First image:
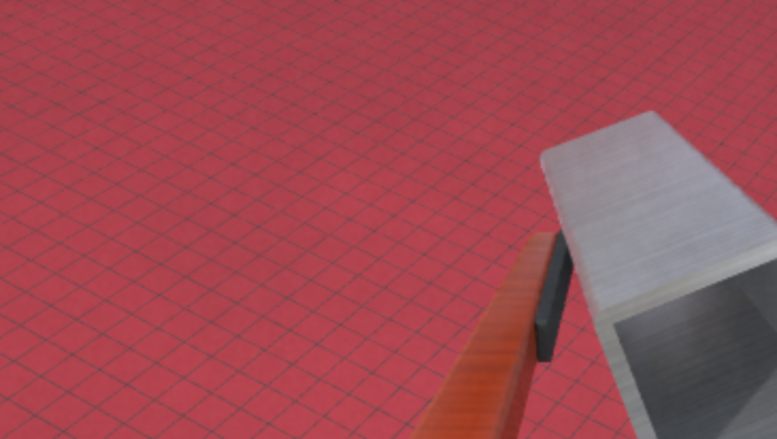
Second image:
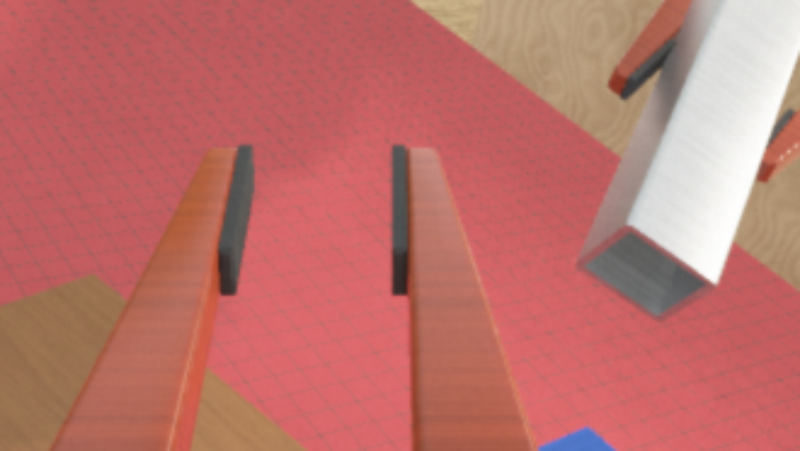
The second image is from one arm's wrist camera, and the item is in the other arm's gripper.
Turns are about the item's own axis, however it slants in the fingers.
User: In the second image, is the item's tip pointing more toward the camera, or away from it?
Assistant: toward
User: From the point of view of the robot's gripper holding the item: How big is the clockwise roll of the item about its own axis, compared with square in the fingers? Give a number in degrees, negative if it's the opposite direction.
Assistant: -19
